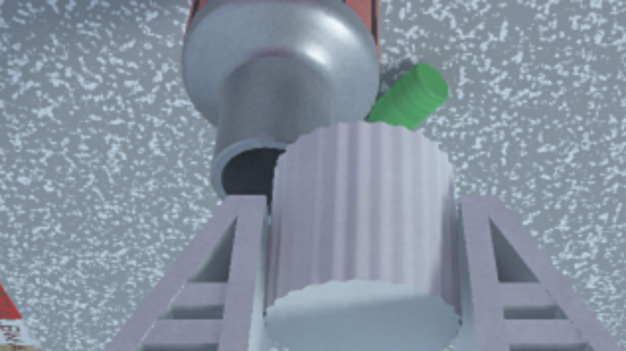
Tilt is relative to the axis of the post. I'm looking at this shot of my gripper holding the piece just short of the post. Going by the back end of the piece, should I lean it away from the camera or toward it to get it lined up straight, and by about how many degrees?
Toward the camera, 8°
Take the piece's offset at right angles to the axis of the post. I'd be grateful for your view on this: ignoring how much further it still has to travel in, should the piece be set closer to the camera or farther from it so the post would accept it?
farther
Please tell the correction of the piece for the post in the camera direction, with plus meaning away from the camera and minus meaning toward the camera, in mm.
+9.6 mm
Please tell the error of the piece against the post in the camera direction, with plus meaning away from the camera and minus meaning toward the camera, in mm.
-9.6 mm
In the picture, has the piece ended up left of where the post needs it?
No
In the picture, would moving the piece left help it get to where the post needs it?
Yes
